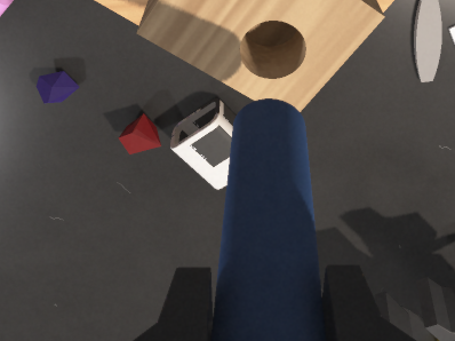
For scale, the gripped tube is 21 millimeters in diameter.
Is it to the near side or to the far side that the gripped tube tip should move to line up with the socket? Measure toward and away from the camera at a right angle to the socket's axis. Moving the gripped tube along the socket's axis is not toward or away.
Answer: Near side

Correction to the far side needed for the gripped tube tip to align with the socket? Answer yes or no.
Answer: No

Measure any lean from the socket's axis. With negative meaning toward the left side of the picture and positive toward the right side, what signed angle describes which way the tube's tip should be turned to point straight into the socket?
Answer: -2°

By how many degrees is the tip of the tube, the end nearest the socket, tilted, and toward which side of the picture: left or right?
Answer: 2° to the right

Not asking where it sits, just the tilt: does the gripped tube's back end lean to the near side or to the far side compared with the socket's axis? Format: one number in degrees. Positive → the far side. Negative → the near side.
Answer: -2

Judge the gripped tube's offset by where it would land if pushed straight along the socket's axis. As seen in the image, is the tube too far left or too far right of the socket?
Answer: Too far left

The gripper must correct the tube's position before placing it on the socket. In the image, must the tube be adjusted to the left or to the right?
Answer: To the right
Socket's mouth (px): (273, 50)
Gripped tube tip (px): (269, 129)
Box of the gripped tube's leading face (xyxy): [232, 98, 305, 158]
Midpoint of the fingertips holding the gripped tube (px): (267, 307)
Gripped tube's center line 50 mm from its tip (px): (268, 267)
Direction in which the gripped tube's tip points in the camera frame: [0.00, -0.49, 0.87]
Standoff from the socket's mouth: 30.6 mm
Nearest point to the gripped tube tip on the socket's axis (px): (278, 103)
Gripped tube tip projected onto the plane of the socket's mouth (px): (265, 74)
